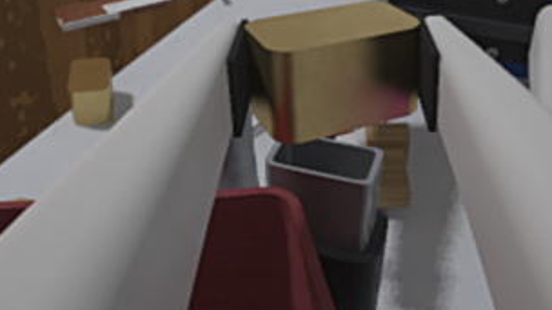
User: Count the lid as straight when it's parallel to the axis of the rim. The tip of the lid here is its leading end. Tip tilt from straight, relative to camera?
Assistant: 6° toward the camera.
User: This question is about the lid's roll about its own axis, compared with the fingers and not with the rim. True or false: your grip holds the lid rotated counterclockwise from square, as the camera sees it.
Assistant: True
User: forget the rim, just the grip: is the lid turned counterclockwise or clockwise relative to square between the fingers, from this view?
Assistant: counterclockwise
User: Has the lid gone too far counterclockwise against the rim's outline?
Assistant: Yes
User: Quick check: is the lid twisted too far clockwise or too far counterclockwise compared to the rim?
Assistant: counterclockwise
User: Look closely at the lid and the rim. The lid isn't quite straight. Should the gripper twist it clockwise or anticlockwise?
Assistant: clockwise
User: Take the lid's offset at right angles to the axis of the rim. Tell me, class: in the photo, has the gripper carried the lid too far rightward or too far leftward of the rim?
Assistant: It has carried it too far rightward.
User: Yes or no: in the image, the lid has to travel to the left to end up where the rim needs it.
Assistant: Yes
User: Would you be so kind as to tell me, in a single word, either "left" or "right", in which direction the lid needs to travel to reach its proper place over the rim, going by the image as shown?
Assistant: left
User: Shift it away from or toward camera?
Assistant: Away
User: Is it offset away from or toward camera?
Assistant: Toward
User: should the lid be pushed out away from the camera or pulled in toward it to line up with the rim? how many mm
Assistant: pushed out away from the camera, 16.1 mm
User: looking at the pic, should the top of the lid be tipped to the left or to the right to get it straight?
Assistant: right
